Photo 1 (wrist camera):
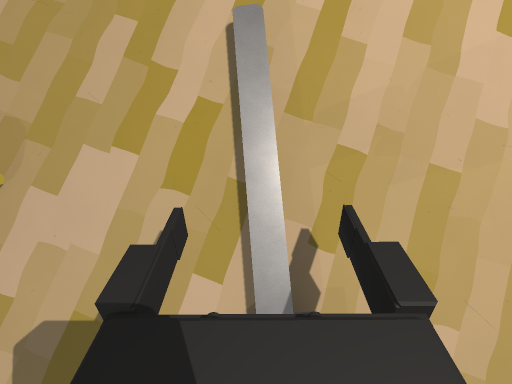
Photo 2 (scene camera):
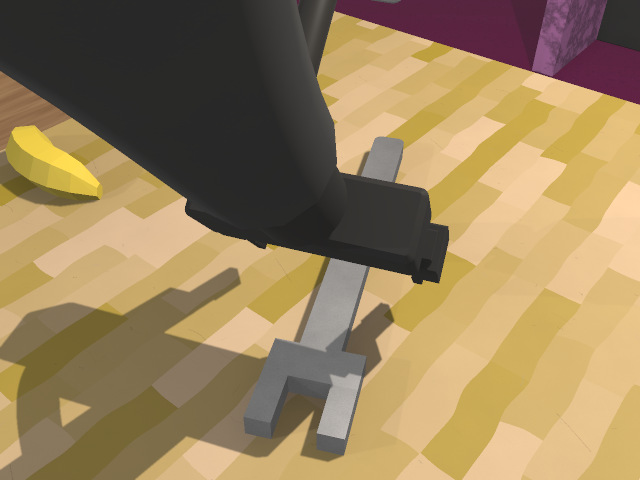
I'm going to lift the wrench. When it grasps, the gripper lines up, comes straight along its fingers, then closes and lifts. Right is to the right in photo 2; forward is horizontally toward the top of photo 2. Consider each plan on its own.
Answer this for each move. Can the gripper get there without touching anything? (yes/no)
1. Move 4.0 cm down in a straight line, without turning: no
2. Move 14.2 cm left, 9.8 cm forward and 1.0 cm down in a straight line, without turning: no
